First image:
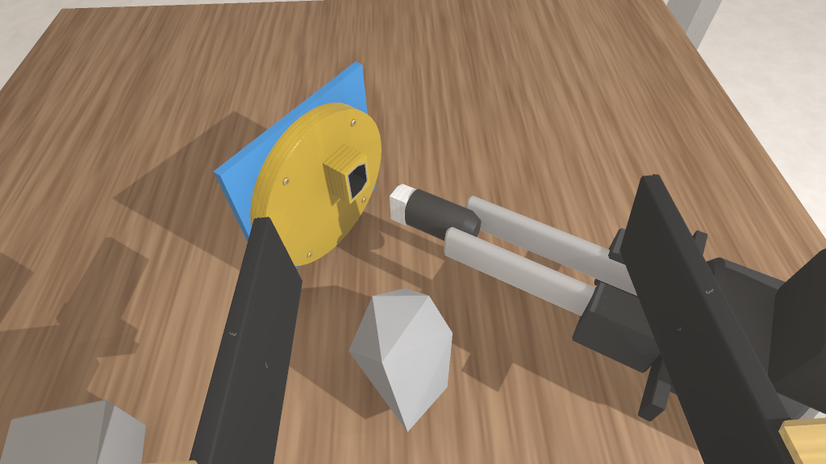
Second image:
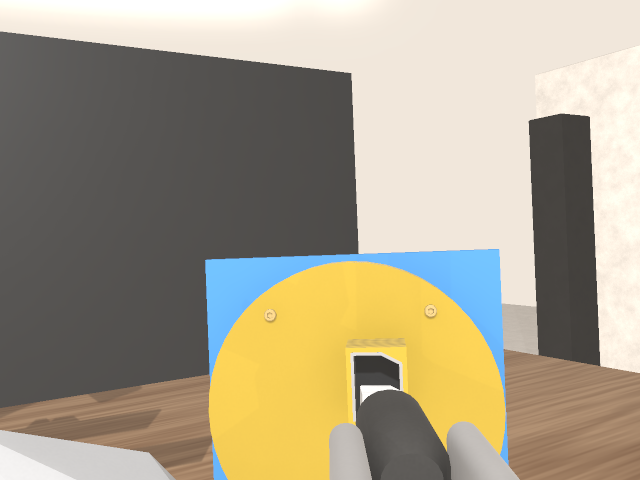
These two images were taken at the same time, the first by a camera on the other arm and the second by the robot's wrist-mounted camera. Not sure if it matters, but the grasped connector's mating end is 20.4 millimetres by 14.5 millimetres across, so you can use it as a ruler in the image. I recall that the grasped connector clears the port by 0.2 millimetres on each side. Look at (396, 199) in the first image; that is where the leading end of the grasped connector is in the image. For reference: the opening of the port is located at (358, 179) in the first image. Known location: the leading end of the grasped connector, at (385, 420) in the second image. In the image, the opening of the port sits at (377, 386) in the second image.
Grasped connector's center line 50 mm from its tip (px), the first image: (473, 232)
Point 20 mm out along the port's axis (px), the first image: (384, 194)
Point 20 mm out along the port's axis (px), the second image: (377, 403)
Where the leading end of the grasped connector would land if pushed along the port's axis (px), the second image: (384, 396)
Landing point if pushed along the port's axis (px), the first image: (361, 181)
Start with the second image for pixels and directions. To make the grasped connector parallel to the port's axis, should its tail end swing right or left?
Left
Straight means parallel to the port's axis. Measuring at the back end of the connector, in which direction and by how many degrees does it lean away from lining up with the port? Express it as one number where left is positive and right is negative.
-5°
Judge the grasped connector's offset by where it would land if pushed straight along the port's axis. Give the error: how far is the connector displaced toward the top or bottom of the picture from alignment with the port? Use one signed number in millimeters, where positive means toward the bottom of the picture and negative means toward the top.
+3.1 mm
